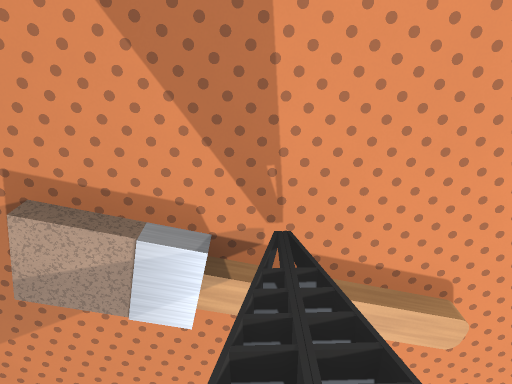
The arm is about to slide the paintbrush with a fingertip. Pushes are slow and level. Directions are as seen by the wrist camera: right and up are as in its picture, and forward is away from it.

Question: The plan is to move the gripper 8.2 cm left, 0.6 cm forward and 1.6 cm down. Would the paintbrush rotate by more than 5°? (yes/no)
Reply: yes

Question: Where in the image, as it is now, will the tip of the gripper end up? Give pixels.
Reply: [76, 276]

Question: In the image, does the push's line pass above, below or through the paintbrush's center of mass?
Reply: Above it

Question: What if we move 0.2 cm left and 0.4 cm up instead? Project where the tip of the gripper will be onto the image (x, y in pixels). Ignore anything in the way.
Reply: [276, 228]

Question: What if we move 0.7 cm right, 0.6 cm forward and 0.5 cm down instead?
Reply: [298, 248]

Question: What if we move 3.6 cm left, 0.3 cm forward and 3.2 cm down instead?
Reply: [189, 319]

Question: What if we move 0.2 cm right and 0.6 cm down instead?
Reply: [286, 255]

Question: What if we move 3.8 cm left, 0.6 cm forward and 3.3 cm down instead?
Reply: [186, 320]
